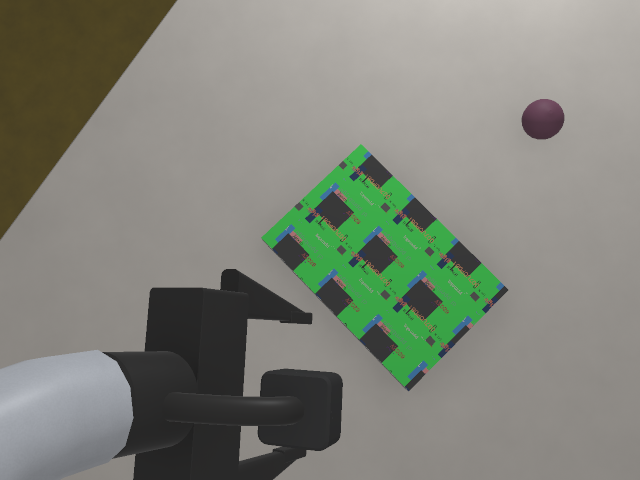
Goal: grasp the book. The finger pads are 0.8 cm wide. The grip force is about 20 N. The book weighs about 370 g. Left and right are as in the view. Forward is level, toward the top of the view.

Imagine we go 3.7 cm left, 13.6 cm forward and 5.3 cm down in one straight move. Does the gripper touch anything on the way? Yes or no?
No
